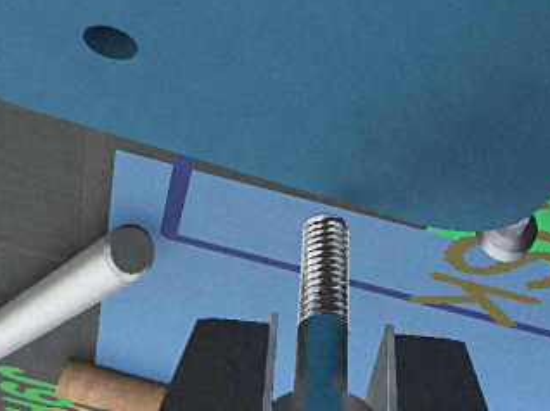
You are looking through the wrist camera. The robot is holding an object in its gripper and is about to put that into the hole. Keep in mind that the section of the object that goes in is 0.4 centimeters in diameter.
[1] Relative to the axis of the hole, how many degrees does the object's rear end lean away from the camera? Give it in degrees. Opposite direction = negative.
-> -13.1
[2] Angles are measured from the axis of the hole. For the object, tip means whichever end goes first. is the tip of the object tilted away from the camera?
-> yes
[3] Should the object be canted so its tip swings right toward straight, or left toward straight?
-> Right
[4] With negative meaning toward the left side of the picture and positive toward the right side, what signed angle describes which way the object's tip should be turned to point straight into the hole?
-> +5.3°
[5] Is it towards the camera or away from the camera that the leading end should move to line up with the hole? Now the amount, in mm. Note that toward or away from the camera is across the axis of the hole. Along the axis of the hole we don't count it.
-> Towards, 14.9 mm
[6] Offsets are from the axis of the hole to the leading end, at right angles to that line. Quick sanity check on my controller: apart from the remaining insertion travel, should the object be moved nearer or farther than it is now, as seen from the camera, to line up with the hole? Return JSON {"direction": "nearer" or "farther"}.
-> {"direction": "nearer"}
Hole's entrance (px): (110, 43)
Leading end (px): (326, 226)
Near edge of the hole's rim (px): (111, 27)
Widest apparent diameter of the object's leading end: 47 px
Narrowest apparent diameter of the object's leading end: 30 px
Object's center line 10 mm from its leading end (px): (322, 340)
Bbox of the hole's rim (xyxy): [82, 25, 138, 59]
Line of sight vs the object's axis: 53.5°
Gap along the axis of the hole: 2.5 mm
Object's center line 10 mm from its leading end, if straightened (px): (303, 350)
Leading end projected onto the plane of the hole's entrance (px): (331, 199)
